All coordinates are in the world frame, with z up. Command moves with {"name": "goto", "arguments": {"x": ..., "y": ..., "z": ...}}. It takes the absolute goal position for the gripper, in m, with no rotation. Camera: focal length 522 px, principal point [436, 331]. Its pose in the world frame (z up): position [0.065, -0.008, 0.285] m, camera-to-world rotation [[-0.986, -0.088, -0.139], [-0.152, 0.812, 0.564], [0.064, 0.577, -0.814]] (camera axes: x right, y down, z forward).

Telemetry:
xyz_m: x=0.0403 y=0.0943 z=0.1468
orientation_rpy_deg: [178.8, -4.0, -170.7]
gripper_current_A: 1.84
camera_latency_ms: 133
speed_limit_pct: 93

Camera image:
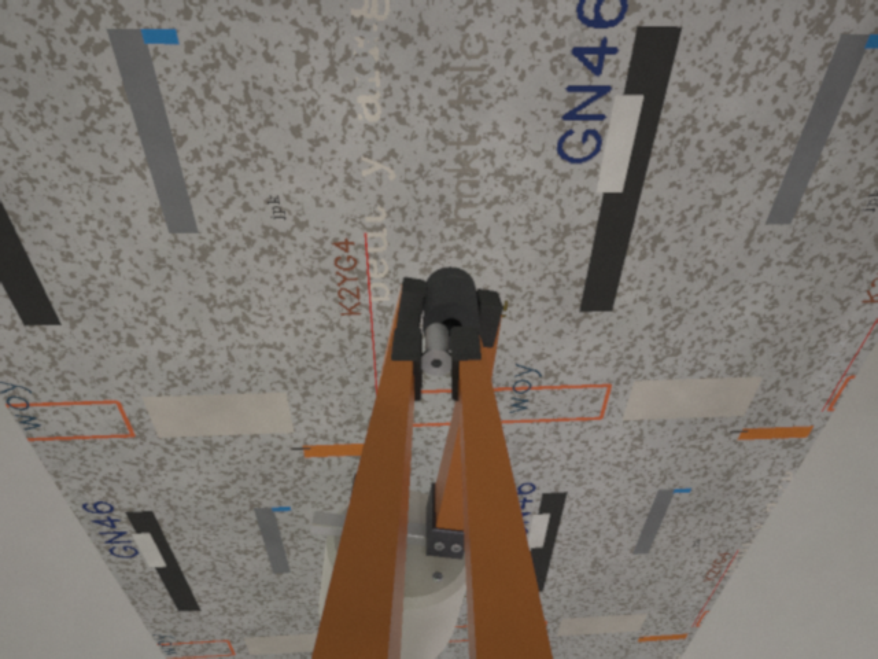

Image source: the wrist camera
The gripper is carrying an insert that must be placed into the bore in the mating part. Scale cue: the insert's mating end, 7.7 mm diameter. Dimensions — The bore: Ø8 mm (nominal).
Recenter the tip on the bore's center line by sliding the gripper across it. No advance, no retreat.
{"name": "goto", "arguments": {"x": 0.0351, "y": 0.0948, "z": 0.1472}}
